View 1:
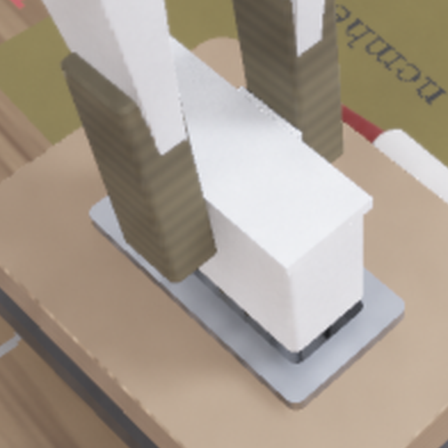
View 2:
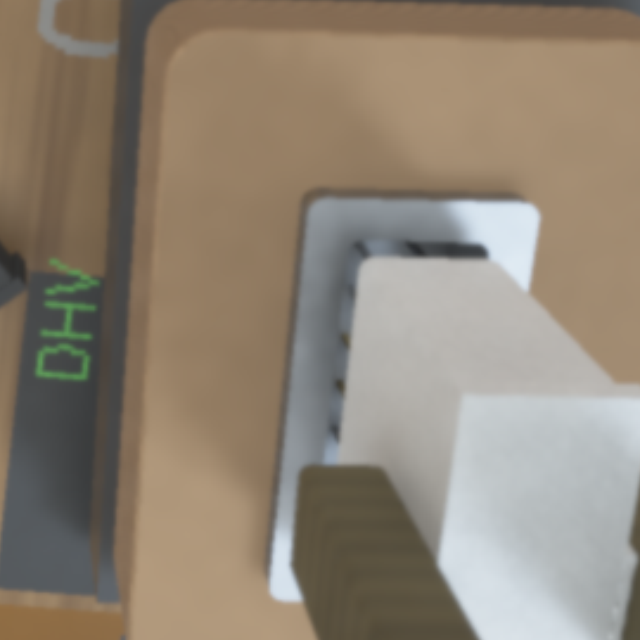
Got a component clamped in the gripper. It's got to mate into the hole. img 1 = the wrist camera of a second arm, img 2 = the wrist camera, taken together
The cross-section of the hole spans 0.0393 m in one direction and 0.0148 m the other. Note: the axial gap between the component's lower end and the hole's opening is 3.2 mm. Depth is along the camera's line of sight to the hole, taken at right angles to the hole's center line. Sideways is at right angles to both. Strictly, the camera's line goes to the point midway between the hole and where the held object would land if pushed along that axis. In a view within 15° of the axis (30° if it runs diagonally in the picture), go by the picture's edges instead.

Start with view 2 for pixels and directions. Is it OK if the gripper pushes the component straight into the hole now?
Yes. It's lined up and straight, so guide it straight in.
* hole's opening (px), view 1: [243, 257]
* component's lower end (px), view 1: [241, 246]
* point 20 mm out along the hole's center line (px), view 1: [229, 180]
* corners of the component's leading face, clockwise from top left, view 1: [122, 200], [193, 148], [366, 295], [294, 356]
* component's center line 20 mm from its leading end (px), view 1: [226, 165]
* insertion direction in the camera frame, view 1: [-0.01, 0.50, 0.87]
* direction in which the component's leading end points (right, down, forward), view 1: [-0.01, 0.50, 0.87]
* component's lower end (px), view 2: [409, 429]
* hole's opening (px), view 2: [398, 411]
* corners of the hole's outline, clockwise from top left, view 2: [348, 239], [491, 243], [444, 569], [312, 566]
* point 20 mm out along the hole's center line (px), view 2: [479, 545]
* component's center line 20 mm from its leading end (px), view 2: [495, 573]
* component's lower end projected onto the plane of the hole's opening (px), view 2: [398, 411]
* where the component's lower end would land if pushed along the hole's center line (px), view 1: [243, 258]
